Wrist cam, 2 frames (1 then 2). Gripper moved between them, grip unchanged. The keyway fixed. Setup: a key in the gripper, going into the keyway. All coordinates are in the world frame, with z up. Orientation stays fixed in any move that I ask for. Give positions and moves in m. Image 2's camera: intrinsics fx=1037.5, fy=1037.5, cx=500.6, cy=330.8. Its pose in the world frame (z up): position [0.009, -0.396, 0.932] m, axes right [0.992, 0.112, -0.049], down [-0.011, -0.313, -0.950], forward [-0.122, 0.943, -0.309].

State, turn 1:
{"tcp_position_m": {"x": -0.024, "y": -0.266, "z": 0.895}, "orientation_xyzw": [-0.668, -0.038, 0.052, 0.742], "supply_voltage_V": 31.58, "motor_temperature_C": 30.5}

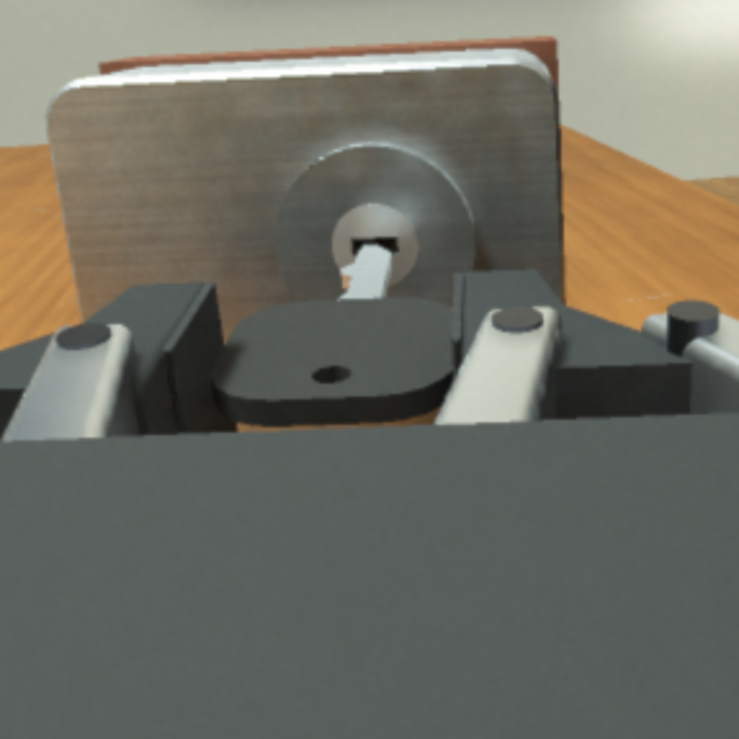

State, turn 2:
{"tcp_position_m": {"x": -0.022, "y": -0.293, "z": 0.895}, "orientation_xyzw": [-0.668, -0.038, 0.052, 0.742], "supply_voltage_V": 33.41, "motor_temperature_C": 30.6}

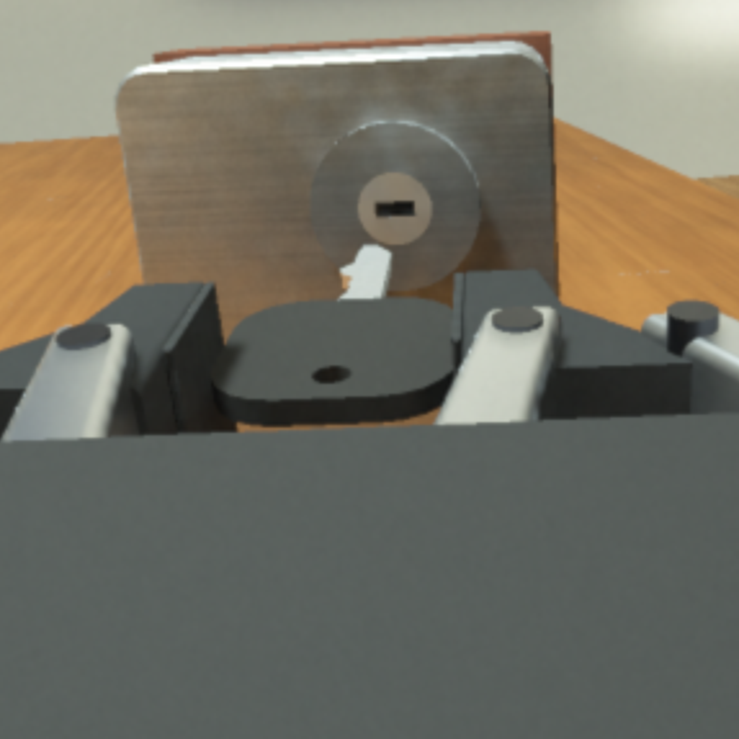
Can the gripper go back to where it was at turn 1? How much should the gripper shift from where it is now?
{"x": -0.002, "y": 0.027, "z": 0.000}
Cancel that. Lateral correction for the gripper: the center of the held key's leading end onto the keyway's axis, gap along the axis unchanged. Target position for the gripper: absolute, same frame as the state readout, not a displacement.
{"x": -0.022, "y": -0.293, "z": 0.895}
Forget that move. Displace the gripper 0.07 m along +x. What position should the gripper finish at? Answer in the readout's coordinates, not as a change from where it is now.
{"x": 0.048, "y": -0.293, "z": 0.895}
